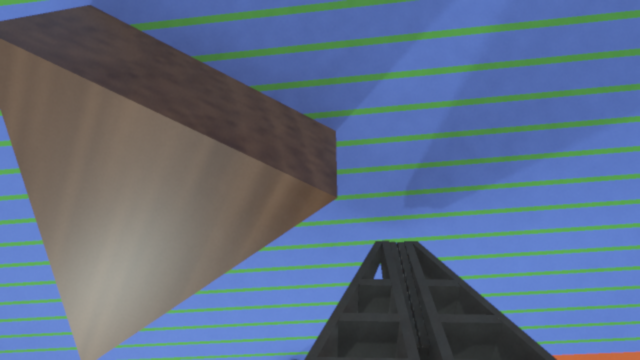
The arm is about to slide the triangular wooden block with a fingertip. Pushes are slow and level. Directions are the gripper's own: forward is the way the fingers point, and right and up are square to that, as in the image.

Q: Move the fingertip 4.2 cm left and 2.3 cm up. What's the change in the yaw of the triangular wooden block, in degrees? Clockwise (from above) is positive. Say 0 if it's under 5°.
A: -16

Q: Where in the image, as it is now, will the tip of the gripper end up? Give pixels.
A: (233, 176)

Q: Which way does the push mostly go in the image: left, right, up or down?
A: left
